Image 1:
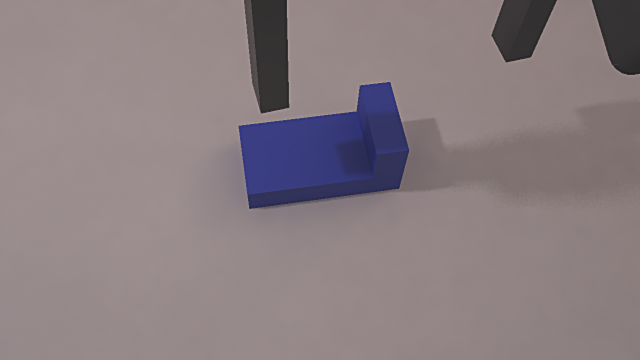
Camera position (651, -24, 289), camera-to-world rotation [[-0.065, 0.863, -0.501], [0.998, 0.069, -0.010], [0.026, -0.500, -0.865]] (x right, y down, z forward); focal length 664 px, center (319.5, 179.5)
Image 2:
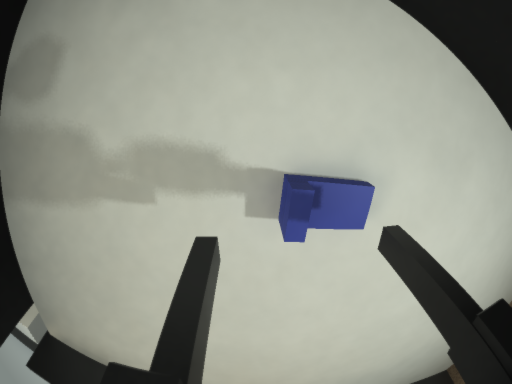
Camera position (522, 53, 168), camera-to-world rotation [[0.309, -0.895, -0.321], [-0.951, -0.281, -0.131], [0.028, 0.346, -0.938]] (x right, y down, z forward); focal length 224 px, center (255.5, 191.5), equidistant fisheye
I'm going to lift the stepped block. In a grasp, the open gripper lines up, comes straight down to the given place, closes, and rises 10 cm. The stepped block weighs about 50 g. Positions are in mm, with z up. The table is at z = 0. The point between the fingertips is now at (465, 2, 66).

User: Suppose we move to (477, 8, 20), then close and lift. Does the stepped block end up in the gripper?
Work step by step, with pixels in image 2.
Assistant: Open fingertips: (223, 196) and (351, 192)
Their height above the table: 20 mm
Way in: clear.
The fingers overlap it by 16 mm from their tips.
Width at the pads: 15 mm
Once gripped, the pads press on it head-on.
Weight: about 50 g
Center of mass: (320, 205), 25 mm horizontally from the middle of where it's gripped
The pads can hold that.
Answer: Yes.

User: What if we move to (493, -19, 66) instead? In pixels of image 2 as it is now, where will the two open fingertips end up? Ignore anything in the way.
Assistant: (271, 215) and (420, 206)
